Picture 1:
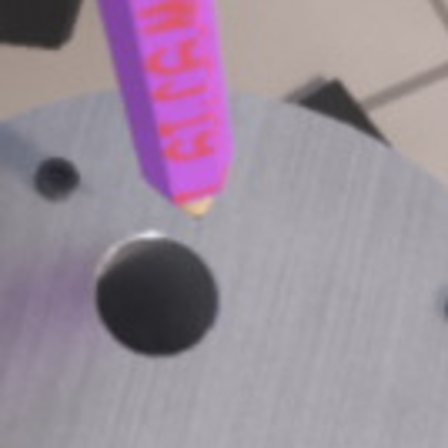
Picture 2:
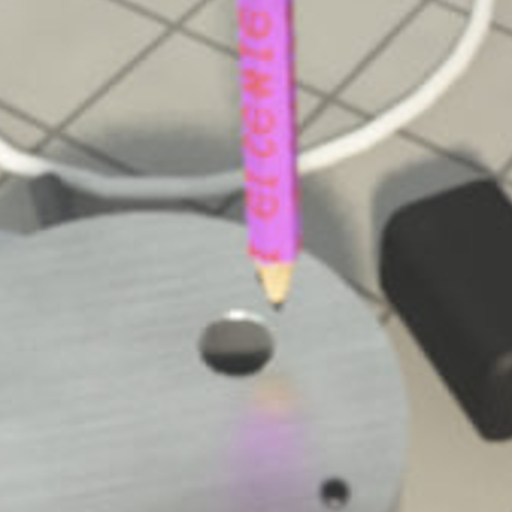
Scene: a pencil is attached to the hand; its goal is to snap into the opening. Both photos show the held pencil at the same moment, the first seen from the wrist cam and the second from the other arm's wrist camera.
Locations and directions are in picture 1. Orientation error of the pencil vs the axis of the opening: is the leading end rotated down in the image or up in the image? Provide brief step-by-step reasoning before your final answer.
Leading end at (196, 215)
30 mm back along its center line: (164, 47)
If it were straight, that would be at (279, 86)
The difference has a component of 38.8 px up in the image
At about 12.53 px/mm, that's 38.8 / 12.53 = 3.1 mm
Its top leans asin(3.1 / 30) = 6° that way, so its leading end points down in the image
Answer: down
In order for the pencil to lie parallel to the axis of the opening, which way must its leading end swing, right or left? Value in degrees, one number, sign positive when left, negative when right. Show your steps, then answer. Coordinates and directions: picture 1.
Leading end at (196, 215)
30 mm back along its center line: (164, 47)
If it were straight, that would be at (279, 86)
The difference has a component of 110.2 px left
At about 13.35 px/mm, that's 110.2 / 13.35 = 8.3 mm
Its top leans asin(8.3 / 30) = 16° that way, so its leading end points right
Answer: 16
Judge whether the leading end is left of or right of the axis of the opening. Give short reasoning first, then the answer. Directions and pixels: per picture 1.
Leading end at (196, 215), opening at (157, 295)
Gap along the axis ≈ 7.2 mm
Pushed straight in, it lands at (181, 239)
Its miss has a component of 25.1 px right
Scale that way ≈ 10.34 px/mm
Offset = 25.1 / 10.34 = 2.4 mm
Answer: right
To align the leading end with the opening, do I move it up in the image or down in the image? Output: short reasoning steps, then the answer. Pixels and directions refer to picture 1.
Leading end at (196, 215), opening at (157, 295)
Gap along the axis ≈ 7.2 mm
Pushed straight in, it lands at (181, 239)
Its miss has a component of 57.0 px up in the image
Scale that way ≈ 10.06 px/mm
Offset = 57.0 / 10.06 = 5.7 mm
Answer: down
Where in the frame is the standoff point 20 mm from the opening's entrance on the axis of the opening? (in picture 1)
(200, 230)
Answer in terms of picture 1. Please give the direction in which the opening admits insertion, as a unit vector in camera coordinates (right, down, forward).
[-0.15, 0.29, 0.95]
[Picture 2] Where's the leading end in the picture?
(277, 311)
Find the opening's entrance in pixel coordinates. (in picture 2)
(237, 344)
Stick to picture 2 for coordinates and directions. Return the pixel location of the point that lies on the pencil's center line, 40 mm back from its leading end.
(268, 72)
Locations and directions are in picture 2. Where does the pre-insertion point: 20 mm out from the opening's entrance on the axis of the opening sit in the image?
(236, 256)
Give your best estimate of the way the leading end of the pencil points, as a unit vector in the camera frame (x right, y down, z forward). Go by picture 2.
[0.02, 0.93, 0.37]
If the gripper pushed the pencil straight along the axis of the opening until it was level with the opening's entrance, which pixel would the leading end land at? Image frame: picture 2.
(277, 342)
